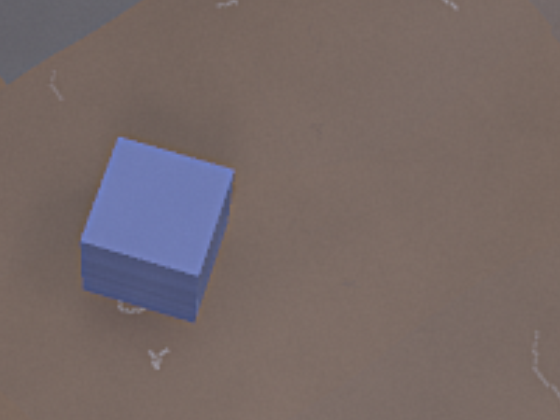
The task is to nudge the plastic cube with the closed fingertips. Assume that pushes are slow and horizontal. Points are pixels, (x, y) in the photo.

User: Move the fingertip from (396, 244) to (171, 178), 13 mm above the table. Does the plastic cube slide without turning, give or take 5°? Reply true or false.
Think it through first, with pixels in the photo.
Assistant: In the photo, it goes mostly left.
The center of mass is at (156, 231).
The push's line passes above the center of mass.
Pushing left, above the center of mass, turns it counterclockwise.
Answer: false
